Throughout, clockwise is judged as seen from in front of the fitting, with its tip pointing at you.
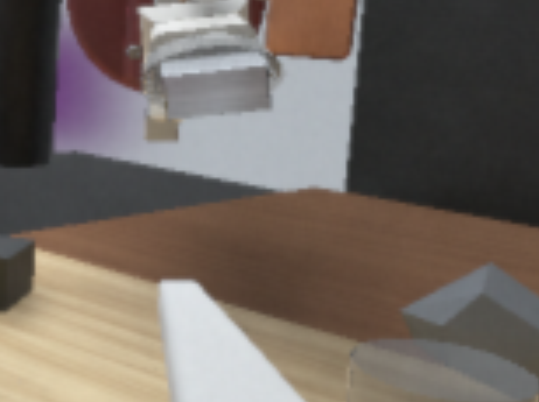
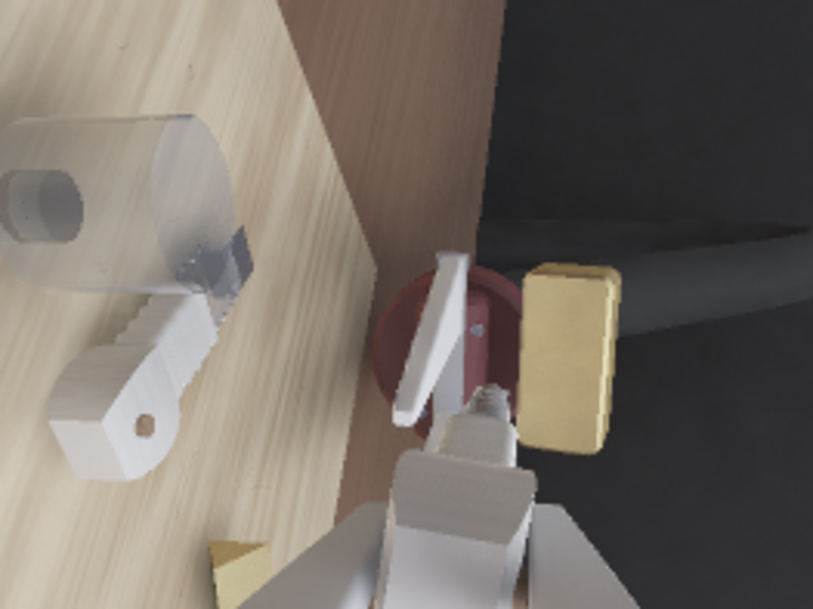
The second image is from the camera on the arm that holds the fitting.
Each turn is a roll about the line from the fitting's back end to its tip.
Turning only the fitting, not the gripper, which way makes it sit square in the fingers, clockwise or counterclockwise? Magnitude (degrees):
clockwise, 9.6°

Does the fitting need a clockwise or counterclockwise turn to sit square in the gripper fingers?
clockwise
